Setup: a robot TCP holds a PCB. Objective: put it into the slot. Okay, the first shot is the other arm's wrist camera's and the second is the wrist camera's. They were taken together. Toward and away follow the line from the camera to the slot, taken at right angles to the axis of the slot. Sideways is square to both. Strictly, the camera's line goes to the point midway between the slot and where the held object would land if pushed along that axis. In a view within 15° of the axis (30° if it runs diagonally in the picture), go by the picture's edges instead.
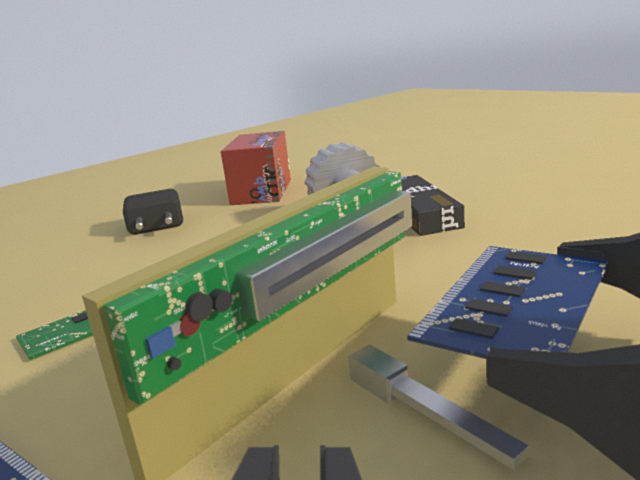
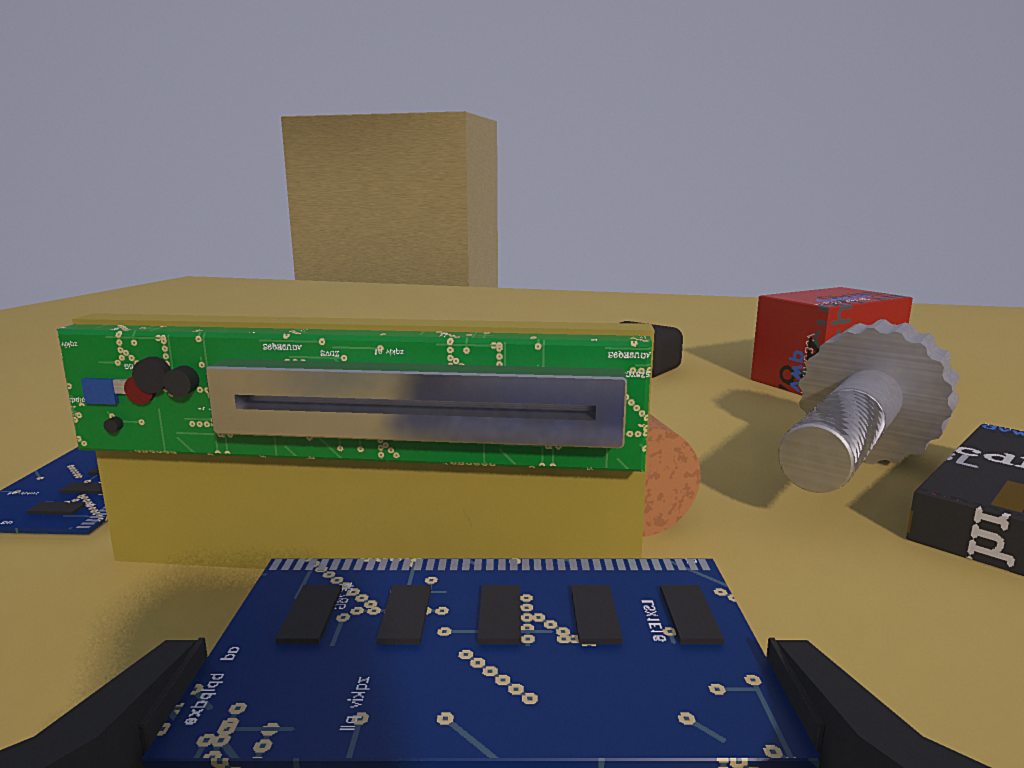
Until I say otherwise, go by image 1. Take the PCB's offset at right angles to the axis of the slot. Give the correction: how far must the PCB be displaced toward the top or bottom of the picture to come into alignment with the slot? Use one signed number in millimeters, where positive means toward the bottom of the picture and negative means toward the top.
-5 mm

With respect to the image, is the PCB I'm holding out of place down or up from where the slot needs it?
down

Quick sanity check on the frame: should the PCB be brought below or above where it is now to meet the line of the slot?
Above

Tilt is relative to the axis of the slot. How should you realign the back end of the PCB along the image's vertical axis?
Tilt it down

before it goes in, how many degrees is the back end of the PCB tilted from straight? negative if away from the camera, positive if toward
-5°

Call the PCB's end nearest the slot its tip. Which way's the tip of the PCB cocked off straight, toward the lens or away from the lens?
Toward

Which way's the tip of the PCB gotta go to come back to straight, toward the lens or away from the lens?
Away

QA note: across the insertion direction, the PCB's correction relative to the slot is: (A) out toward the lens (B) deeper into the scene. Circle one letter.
A

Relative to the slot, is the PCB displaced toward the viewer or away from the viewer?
Away from the viewer

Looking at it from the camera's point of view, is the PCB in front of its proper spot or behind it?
behind
